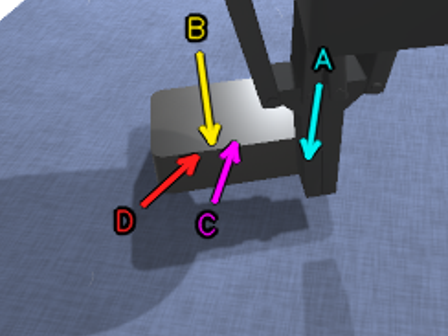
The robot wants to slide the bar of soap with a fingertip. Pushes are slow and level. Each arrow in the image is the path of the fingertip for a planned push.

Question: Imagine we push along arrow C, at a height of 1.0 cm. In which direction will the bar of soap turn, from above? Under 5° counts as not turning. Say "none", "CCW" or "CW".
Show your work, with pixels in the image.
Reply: The push goes from (214, 201) to (234, 144).
In the image, it goes mostly up.
The center of mass is at (235, 129).
The push's line passes through the center of mass.
Pushing up, through the center of mass, slides it with almost no turn.
Answer: none
